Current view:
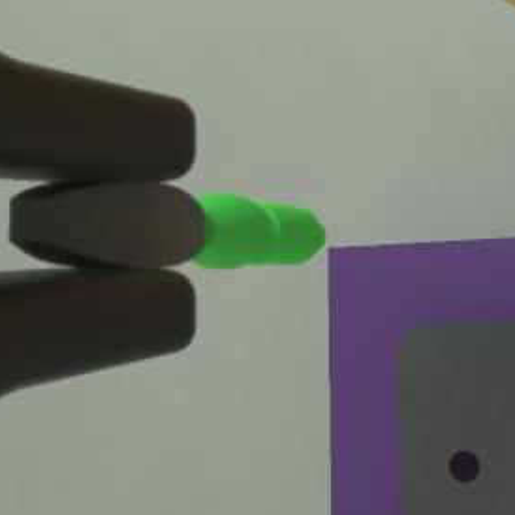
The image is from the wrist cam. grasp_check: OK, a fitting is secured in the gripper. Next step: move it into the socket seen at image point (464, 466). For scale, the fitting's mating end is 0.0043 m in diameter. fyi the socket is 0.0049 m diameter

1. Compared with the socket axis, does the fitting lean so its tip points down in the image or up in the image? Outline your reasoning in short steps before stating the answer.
Tip at (310, 236)
30 mm back along its center line: (174, 228)
If it were straight, that would be at (169, 210)
The difference has a component of 18.2 px down in the image
At about 10.31 px/mm, that's 18.2 / 10.31 = 1.8 mm
Its back end leans asin(1.8 / 30) = 3° that way, so its tip points up in the image
Final answer: up
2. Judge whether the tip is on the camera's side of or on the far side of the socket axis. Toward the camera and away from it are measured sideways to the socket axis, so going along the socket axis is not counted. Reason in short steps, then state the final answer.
Tip at (310, 236), socket at (464, 466)
Gap along the axis ≈ 26.7 mm
Pushed straight in, it lands at (385, 249)
Its miss has a component of 43.9 px away from the camera
Scale that way ≈ 6.08 px/mm
Offset = 43.9 / 6.08 = 7.2 mm
Final answer: far side
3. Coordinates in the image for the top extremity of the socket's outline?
(461, 450)
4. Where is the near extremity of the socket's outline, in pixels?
(479, 464)
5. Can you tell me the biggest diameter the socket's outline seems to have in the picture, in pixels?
32
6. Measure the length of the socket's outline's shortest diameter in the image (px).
30
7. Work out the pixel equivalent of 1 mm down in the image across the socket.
6.6
